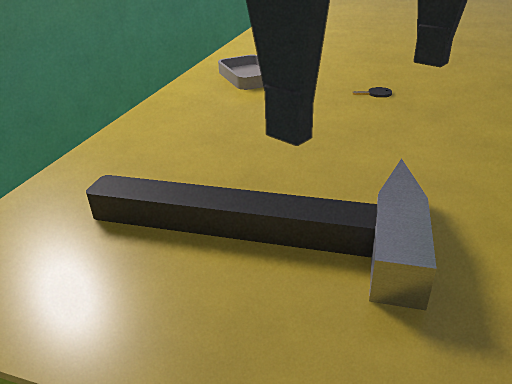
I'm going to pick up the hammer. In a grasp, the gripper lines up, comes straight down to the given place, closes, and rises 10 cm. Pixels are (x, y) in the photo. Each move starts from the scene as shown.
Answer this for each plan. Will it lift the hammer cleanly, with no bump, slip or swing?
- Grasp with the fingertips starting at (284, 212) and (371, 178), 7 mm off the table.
No.
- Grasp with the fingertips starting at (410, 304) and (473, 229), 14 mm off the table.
No.
